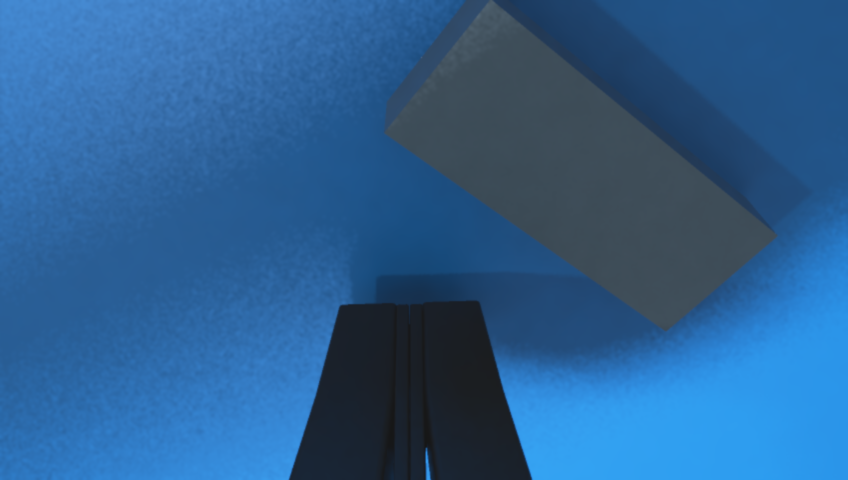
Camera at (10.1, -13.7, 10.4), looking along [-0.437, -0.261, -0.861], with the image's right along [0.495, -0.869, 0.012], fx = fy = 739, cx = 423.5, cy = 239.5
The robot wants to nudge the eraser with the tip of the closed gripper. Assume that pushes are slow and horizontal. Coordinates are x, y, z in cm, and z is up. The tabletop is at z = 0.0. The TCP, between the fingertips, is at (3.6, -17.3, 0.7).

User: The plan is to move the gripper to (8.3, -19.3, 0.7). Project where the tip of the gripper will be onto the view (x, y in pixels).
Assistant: (690, 153)

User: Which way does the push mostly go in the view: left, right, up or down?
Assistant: right

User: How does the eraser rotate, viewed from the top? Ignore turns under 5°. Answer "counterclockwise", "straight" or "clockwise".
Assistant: counterclockwise

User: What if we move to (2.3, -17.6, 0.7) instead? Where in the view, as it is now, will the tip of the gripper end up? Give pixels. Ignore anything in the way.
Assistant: (386, 391)
